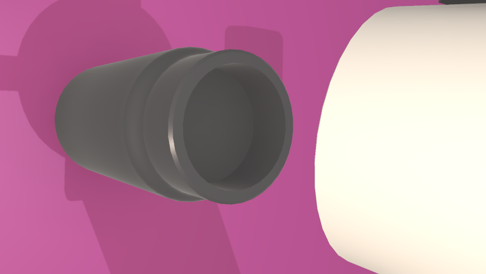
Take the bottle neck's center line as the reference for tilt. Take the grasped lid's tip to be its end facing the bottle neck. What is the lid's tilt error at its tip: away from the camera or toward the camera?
The tip is off by 11.4° toward the camera.
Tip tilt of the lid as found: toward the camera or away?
As found, the tip is tilted 11.4° toward the camera.
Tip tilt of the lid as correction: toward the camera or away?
As correction, the tip should be tilted 11.4° away from the camera.
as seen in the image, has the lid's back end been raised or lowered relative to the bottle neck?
it's been lowered.
